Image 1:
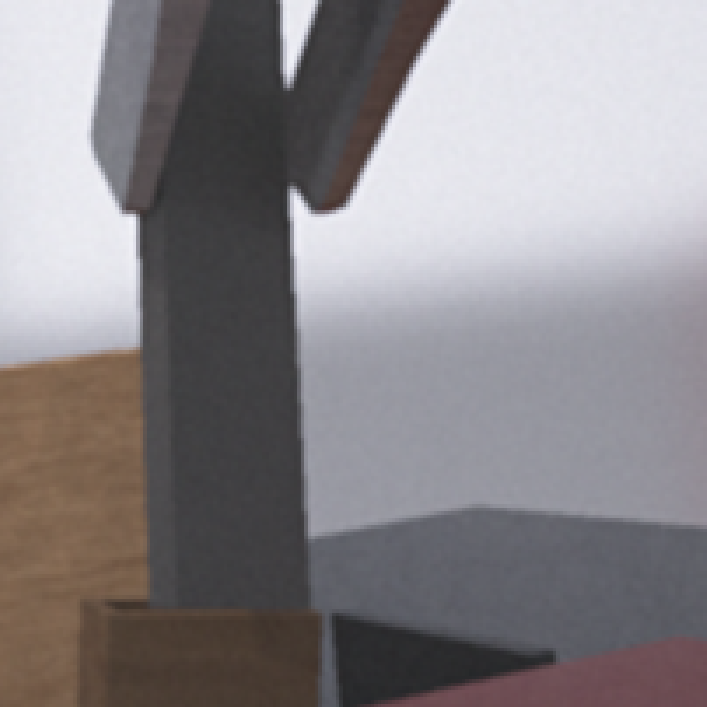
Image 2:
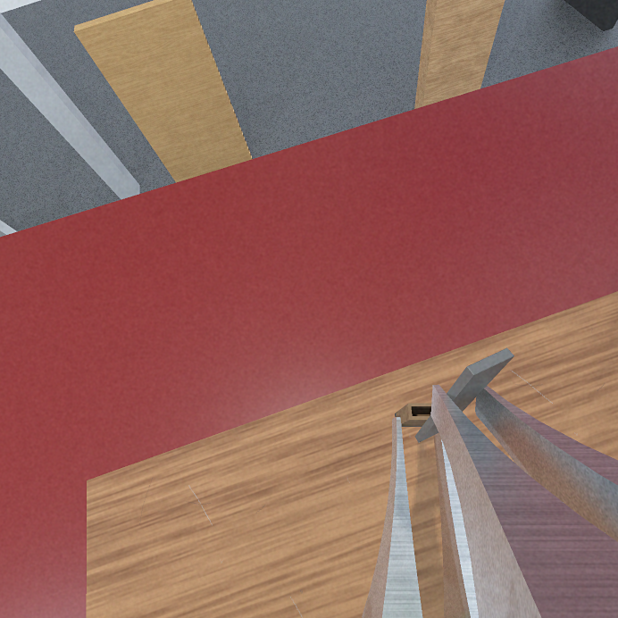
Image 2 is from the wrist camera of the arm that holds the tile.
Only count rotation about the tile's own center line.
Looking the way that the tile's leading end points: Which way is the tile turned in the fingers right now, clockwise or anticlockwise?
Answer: anticlockwise
